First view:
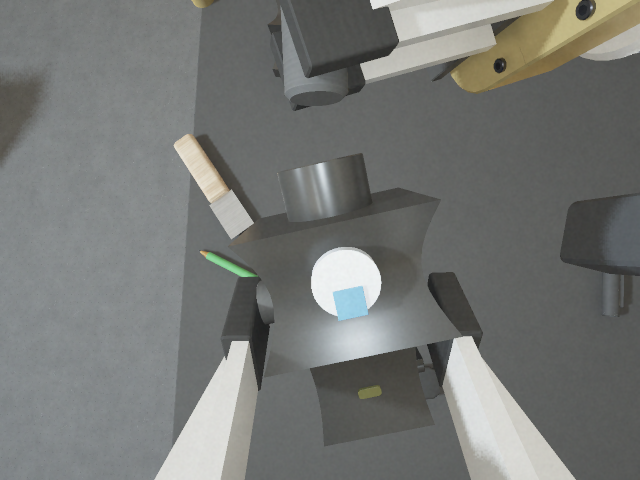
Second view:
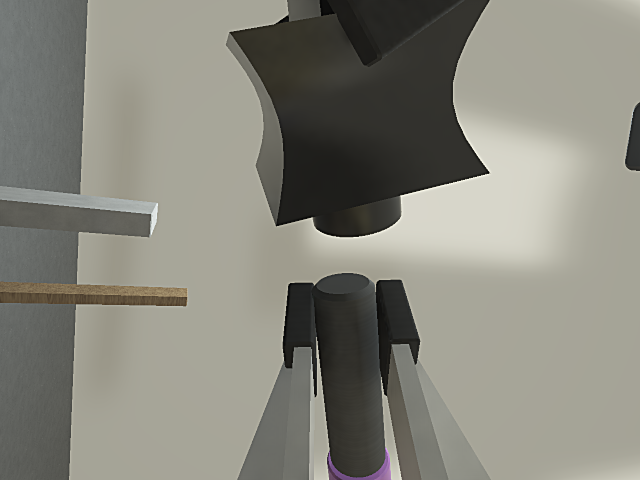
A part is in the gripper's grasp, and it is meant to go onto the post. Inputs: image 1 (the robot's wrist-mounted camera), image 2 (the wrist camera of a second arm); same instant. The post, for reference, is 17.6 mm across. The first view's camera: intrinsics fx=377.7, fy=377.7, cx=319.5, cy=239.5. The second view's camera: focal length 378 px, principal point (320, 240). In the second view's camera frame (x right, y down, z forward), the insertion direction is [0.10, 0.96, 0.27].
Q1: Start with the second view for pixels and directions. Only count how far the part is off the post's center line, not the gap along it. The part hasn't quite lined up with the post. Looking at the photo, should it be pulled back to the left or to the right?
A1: It should be pulled back to the left.
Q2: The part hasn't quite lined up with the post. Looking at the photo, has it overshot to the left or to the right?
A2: It has overshot to the right.
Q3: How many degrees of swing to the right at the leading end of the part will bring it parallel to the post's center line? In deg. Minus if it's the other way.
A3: -3
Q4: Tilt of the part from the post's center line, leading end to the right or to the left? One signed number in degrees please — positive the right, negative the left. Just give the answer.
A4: +3
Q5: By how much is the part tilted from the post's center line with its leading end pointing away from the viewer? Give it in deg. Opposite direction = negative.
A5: +12
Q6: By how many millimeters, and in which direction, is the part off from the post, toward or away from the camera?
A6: 1.2 mm away from the camera
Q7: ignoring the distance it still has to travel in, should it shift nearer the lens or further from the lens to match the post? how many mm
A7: nearer the lens, 1.2 mm
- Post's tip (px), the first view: (316, 99)
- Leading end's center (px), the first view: (319, 162)
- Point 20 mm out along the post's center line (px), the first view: (319, 172)
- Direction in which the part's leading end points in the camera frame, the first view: [-0.22, -0.96, -0.19]
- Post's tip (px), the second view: (342, 282)
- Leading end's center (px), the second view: (357, 217)
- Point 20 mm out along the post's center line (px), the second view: (336, 211)
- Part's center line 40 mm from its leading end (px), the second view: (335, 50)
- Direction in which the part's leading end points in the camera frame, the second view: [0.16, 0.88, 0.45]
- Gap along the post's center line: 17.8 mm
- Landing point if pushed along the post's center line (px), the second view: (361, 279)
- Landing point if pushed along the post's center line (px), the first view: (316, 93)
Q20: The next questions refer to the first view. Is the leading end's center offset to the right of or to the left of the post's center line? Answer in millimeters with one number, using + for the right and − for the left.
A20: +0.1
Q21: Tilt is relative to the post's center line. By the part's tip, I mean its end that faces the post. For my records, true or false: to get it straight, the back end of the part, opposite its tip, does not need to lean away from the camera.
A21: True
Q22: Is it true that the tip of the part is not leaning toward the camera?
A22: No
